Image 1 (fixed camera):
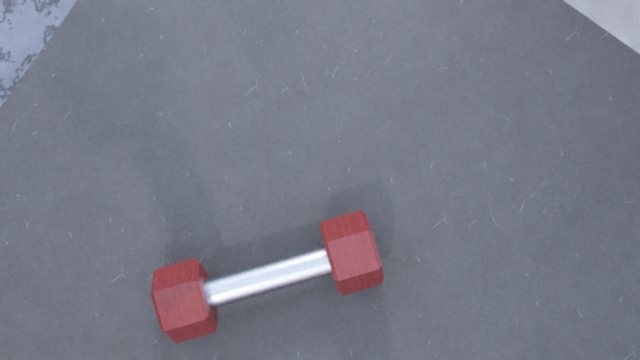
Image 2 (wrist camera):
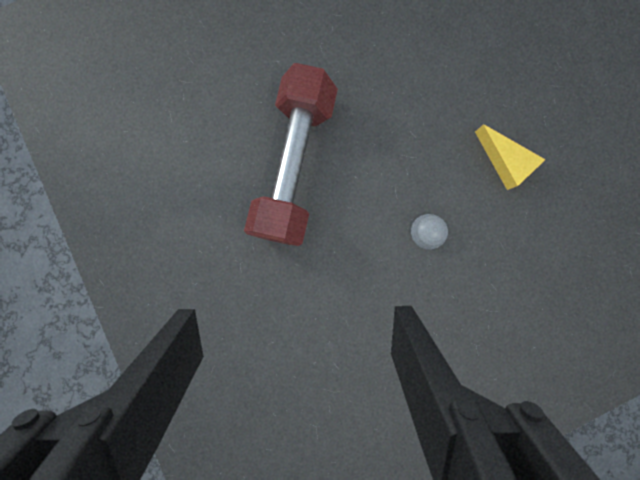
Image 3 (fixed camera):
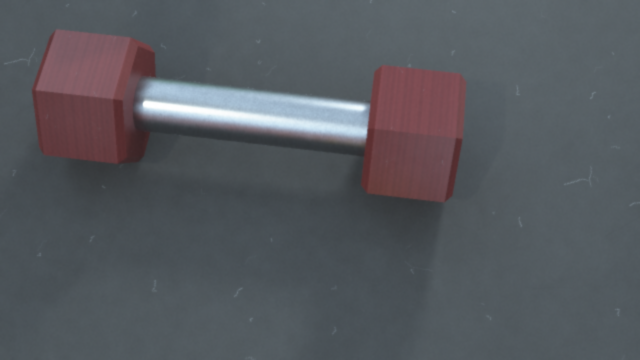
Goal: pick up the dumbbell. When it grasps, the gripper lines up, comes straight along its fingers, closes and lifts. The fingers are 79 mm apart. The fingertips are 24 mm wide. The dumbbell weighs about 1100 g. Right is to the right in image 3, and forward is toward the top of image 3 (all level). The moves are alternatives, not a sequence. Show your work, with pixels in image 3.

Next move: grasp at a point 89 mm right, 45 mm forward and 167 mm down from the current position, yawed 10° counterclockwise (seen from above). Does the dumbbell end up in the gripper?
Open fingertips: [126, 4] and [159, 152]
Their height above the table: 39 mm
Way in: clear.
The fingers overlap it by 22 mm from their tips.
They meet a corner or a slope.
That's too steep for friction to hold.
Answer: No

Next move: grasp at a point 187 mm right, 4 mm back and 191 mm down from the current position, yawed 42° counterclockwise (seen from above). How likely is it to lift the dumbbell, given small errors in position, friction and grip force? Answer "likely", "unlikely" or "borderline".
Open fingertips: [303, 148] and [444, 259]
Their height above the table: 15 mm
Way in: a finger hits the dumbbell at [284, 119].
Answer: unlikely

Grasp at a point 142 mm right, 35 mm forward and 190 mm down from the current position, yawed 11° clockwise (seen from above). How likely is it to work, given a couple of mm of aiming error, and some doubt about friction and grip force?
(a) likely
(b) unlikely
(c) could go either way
Open fingertips: [257, 200] and [279, 50]
Their height above the table: 16 mm
Way in: clear.
The fingers overlap it by 30 mm from their tips.
Width at the pads: 24 mm
Once gripped, the pads press on it head-on.
Weight: about 1100 g
Center of mass: [253, 116]
The pads can hold that.
Answer: a

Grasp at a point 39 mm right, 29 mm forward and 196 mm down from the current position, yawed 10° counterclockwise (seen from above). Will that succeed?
Open fingertips: [29, 69] and [50, 216]
Their height above the table: 10 mm
Way in: clear.
The fingers overlap it by 16 mm from their tips.
They only catch its edge, so the first finger pushes it aside.
Answer: No

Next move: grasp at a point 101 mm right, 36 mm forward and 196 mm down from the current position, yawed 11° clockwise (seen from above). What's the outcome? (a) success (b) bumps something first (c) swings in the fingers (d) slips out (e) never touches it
Open fingertips: [163, 206] and [193, 56]
Their height above the table: 10 mm
Way in: clear.
The fingers overlap it by 54 mm from their tips.
Width at the pads: 61 mm
Once gripped, the pads press on it head-on.
Weight: about 1100 g
Center of mass: [253, 116]
That's more twist than the pads can resist.
Answer: c
